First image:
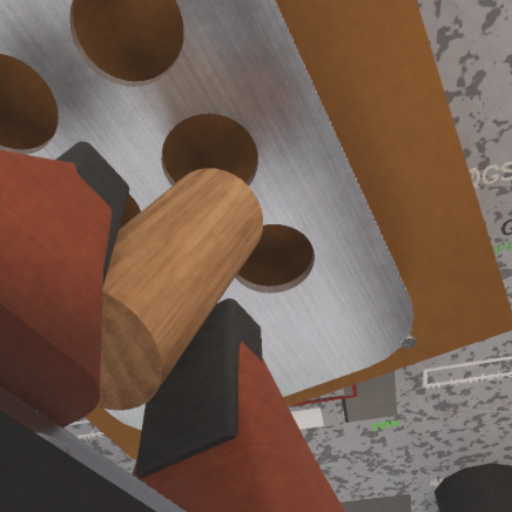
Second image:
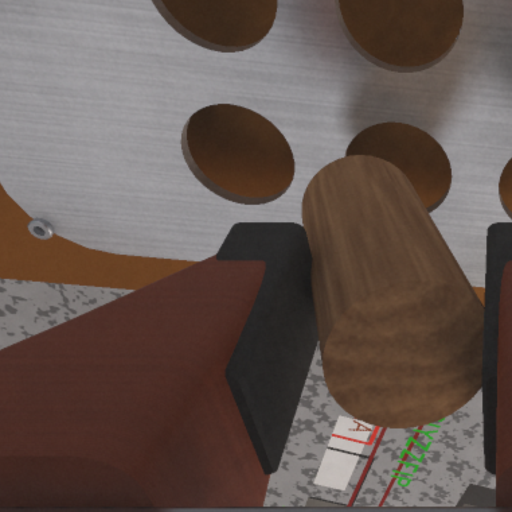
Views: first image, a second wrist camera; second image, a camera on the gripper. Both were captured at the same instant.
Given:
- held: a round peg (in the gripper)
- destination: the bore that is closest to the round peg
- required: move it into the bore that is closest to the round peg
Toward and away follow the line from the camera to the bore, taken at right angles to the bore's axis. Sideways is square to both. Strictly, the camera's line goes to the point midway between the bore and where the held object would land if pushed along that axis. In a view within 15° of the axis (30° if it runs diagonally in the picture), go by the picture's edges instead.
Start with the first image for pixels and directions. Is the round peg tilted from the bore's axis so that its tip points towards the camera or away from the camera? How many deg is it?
Away, 8°

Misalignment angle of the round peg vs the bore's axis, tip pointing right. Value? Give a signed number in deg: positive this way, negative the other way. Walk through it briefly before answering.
Tip at [215, 217]
30 mm back along its center line: [153, 284]
If it were straight, that would be at [211, 312]
The difference has a component of 58.2 px left
At about 5.96 px/mm, that's 58.2 / 5.96 = 9.8 mm
Its tail end leans asin(9.8 / 30) = 19° that way, so its tip points right
So: 19

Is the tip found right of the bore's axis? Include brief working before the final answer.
Tip at [215, 217], bore at [209, 161]
Gap along the axis ≈ 16.8 mm
Pushed straight in, it lands at [216, 178]
Its miss has a component of 7.9 px right
Scale that way ≈ 4.36 px/mm
Offset = 7.9 / 4.36 = 1.8 mm
So: Yes

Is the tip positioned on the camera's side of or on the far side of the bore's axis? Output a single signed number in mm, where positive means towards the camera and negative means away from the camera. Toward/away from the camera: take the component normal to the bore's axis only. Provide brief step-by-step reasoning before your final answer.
The first image: tip at [215, 217], bore at [209, 161]
The second image: tip at [361, 211], bore at [397, 173]
Let g be the gap along the axis, d the offset away from the first image's camera, and s the offset to the right in the first image
s ≈ 1.8 mm
In the first image it looks 11.3 mm out along the axis: 0.45 g + 0.9 d - 0.01 s = 11.3
In the second image it looks 8.5 mm out along the axis: 0.5 g - 0.31 d + 0.81 s = 8.5
Solving: g = 16.7 mm, d = 4.2 mm
So: -4.2

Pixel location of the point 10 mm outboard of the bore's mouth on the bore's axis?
[208, 182]

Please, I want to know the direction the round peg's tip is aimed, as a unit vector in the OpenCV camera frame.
[0.32, -0.50, 0.81]

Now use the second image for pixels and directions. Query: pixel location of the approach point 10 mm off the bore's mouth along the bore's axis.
[391, 199]

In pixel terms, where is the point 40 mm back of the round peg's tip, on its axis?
[398, 318]

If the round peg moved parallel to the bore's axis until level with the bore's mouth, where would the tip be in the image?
[375, 167]
